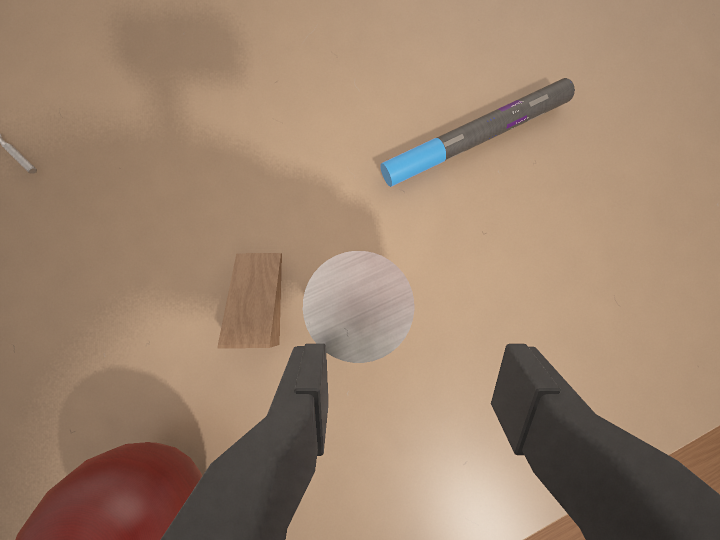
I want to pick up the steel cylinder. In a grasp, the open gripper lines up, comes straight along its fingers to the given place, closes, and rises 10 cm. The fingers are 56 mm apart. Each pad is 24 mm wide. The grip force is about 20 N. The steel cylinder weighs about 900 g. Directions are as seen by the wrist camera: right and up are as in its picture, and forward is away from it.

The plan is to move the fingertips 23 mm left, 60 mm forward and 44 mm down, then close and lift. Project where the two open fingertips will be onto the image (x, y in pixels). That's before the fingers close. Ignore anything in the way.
[295, 422] and [403, 422]

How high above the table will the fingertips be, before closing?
26 mm

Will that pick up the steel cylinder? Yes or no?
No
